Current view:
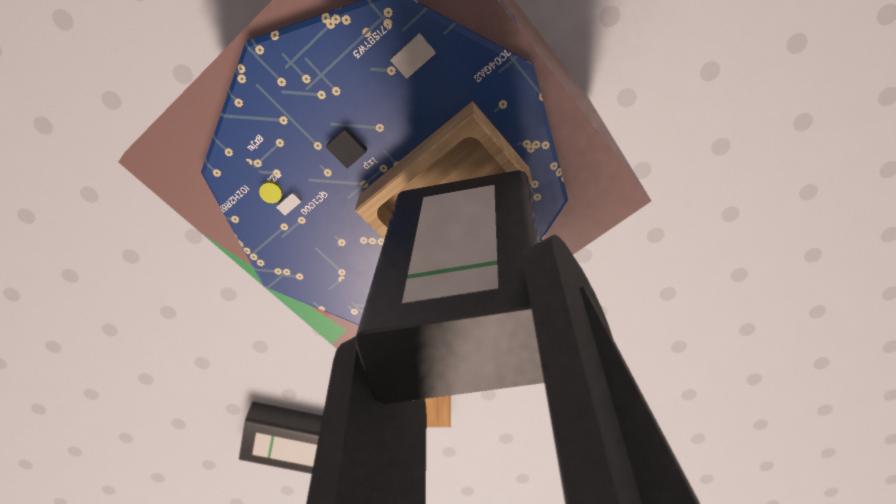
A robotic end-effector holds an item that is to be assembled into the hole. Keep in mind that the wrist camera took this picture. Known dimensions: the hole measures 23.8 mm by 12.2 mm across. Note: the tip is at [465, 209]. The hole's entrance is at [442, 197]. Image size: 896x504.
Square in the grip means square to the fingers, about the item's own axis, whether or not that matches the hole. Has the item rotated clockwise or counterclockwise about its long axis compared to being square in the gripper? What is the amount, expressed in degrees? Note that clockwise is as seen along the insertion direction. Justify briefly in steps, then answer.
Across its tip, its midline runs from [402, 220] to [531, 198]
Square in the fingers, that would run from [411, 240] to [523, 176]
So it's rolled about 21° clockwise
So: Clockwise, 21°
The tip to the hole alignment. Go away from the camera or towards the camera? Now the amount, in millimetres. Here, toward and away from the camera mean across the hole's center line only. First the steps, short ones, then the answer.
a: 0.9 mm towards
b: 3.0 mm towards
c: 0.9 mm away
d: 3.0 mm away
Tip at [465, 209], hole at [442, 197]
Gap along the axis ≈ 6.8 mm
Pushed straight in, it lands at [465, 192]
Its miss has a component of 4.6 px towards the camera
Scale that way ≈ 5.06 px/mm
Offset = 4.6 / 5.06 = 0.9 mm
So: c
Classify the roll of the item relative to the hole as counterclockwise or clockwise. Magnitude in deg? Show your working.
Across its tip, its midline runs from [402, 220] to [531, 198]
Matched to the hole, that would run from [417, 246] to [518, 169]
So it's rolled about 29° clockwise
So: Clockwise, 29°
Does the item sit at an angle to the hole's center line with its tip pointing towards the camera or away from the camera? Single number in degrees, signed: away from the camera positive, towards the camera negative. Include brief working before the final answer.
If it were straight, the item would be seen about 26° from end-on
It's seen about 24° from end-on
Its back end leans 26 - 24 = 2° towards the camera, so its tip points away from the camera
So: +2
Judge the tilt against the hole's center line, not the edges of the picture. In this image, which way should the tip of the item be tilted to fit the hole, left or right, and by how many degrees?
Left, 2 degrees
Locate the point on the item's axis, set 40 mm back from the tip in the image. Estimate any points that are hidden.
[458, 348]
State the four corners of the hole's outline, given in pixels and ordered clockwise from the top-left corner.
[371, 212], [471, 131], [515, 181], [416, 256]
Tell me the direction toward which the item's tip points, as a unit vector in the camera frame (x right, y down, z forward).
[0.05, -0.48, 0.88]
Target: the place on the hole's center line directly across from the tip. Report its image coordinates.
[441, 214]
